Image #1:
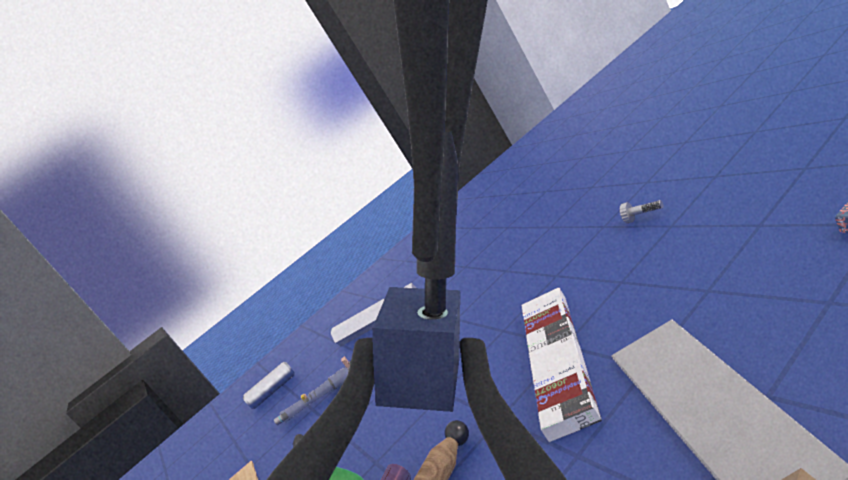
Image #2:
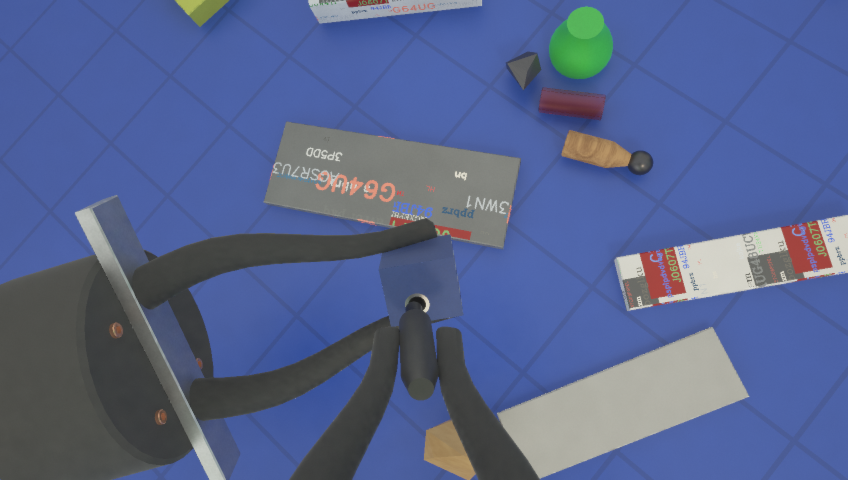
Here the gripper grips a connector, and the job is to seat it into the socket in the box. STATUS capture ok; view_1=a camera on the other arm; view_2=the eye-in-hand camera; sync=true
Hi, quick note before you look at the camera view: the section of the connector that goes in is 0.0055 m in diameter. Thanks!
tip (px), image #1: (435, 312)
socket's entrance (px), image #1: (432, 312)
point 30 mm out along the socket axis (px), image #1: (432, 202)
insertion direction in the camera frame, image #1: [0.01, 0.94, 0.34]
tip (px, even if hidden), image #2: (413, 308)
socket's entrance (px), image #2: (417, 304)
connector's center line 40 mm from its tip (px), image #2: (419, 375)
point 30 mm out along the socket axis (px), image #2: (415, 351)
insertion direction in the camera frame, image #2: [0.01, -0.30, 0.95]
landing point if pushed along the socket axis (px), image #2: (413, 307)
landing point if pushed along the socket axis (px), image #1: (435, 314)

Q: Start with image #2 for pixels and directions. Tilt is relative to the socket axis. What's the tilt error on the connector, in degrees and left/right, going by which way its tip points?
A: 3° left

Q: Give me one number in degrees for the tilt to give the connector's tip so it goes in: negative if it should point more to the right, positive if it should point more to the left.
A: -3°

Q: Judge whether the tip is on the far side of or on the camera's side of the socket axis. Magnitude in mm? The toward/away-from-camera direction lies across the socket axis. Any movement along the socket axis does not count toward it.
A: far side, 1.0 mm

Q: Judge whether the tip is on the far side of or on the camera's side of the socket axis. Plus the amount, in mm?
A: far side, 1.0 mm

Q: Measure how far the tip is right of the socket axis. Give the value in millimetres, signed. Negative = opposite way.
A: -1.0
